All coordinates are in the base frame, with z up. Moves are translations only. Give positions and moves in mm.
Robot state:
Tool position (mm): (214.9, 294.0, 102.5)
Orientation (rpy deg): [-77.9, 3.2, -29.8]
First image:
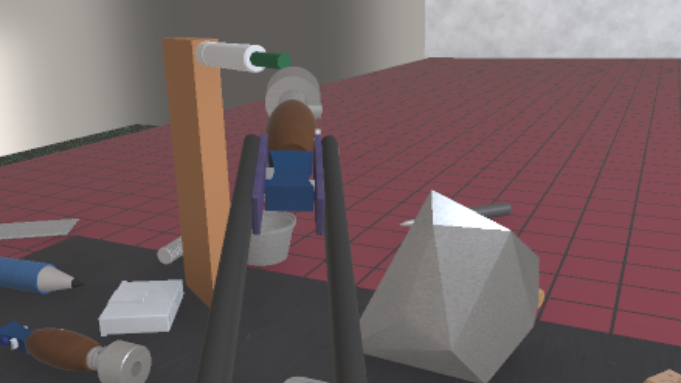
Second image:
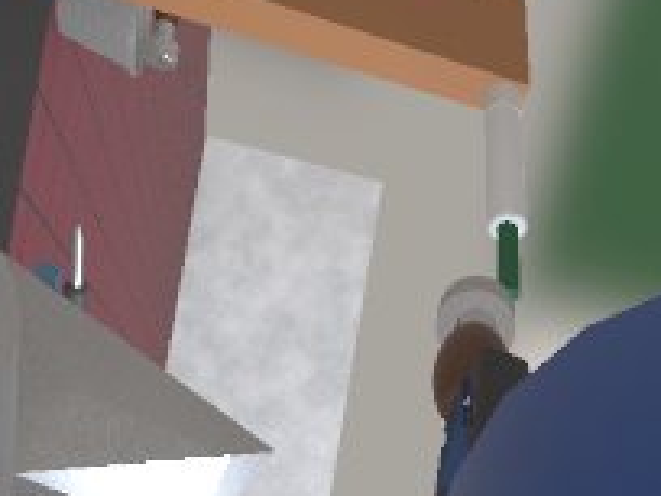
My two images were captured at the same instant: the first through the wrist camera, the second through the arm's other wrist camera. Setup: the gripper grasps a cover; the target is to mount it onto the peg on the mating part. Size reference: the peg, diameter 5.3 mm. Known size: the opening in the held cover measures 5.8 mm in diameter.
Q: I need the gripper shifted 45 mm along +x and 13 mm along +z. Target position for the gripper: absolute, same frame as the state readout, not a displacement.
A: (259.9, 294.0, 115.5)
